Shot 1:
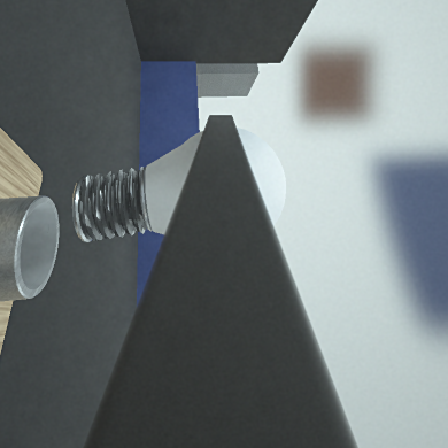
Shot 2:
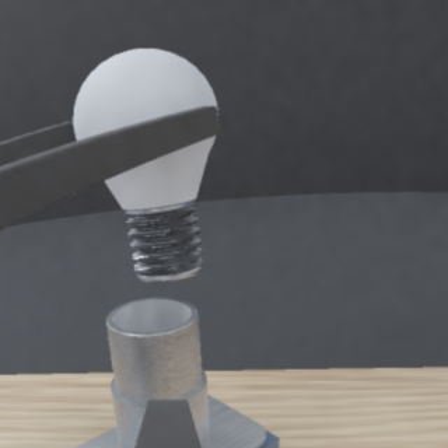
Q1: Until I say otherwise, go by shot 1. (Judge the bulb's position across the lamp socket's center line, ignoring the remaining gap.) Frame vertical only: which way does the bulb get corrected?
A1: Toward the bottom
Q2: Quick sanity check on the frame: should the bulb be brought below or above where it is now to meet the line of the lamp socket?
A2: Below
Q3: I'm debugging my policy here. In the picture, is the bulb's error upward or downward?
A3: Upward
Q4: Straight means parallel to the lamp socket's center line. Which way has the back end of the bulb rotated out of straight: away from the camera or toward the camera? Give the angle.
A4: Toward the camera, 3°
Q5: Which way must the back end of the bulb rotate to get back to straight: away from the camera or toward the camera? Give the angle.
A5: Away from the camera, 3°
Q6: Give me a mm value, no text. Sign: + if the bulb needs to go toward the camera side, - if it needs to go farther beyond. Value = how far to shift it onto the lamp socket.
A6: 9
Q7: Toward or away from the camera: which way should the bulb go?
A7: Toward the camera
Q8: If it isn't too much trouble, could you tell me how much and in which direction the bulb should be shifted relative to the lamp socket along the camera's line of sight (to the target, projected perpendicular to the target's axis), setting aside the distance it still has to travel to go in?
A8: 9 mm toward the camera
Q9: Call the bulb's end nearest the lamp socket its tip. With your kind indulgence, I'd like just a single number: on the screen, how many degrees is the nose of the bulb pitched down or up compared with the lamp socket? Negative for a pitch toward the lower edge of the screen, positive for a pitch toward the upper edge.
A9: -5°
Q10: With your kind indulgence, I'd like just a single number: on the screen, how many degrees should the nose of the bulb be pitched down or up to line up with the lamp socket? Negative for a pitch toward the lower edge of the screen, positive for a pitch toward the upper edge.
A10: +5°
